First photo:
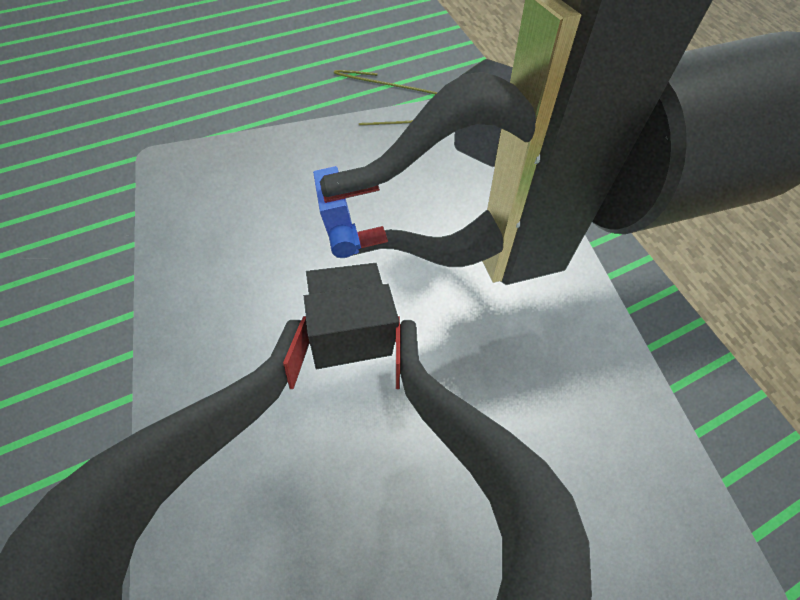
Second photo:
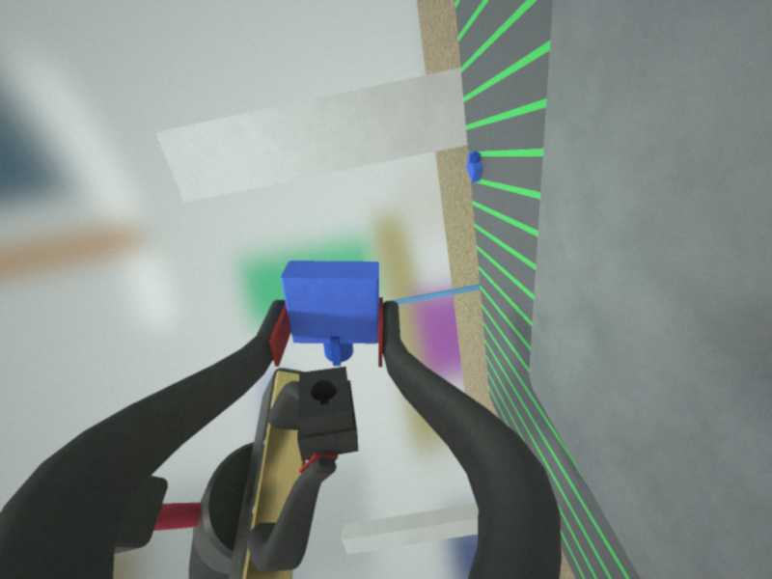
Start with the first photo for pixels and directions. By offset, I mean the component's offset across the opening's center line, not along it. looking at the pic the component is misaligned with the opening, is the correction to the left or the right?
to the left
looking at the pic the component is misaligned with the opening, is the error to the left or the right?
to the right
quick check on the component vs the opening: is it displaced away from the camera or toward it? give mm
away from the camera, 7.3 mm
